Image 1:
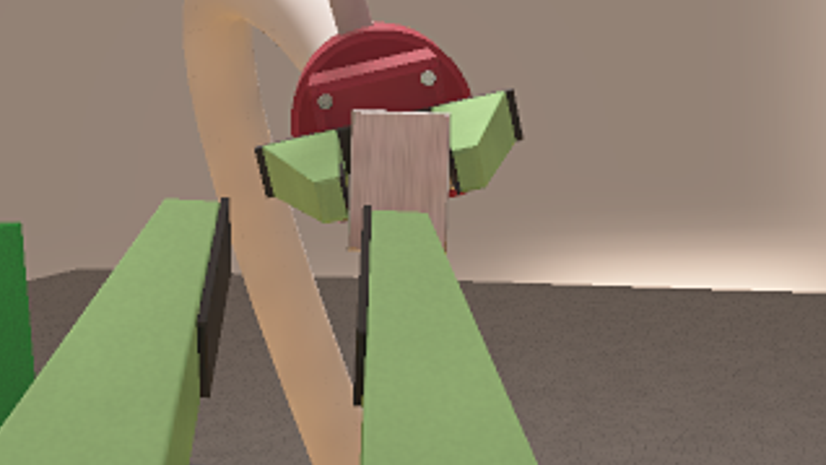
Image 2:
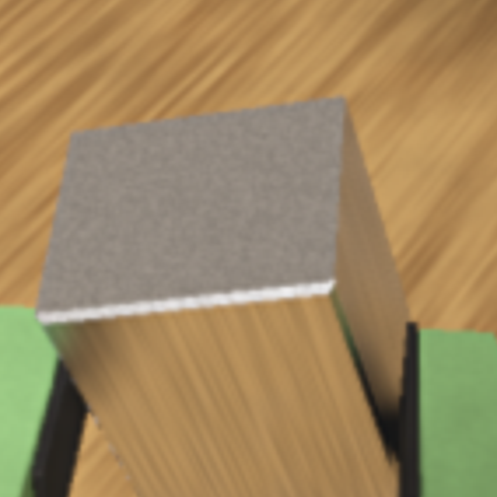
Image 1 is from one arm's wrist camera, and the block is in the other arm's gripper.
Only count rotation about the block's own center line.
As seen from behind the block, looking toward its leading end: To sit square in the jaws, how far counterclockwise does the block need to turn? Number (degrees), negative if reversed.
-15
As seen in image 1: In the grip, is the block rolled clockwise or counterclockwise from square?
Clockwise
